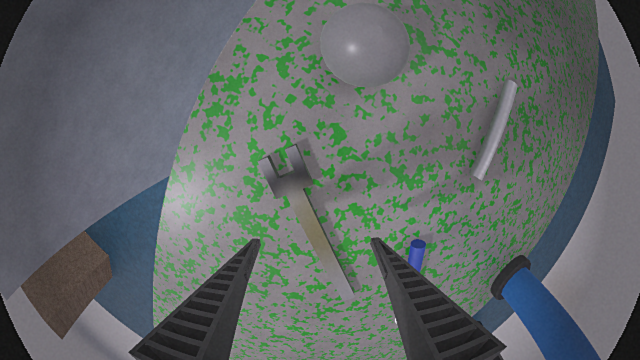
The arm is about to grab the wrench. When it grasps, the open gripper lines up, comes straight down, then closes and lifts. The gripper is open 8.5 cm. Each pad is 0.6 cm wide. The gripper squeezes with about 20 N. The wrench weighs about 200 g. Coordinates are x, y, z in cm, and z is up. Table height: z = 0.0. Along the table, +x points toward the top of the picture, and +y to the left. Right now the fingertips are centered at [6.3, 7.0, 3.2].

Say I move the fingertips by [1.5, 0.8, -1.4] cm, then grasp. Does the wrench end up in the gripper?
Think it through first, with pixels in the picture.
Open fingertips: [253, 216] and [359, 215]
Their height above the table: 1.8 cm
Way in: clear.
Between the pads: nothing. They close 0.9 cm short of it.
Answer: No.
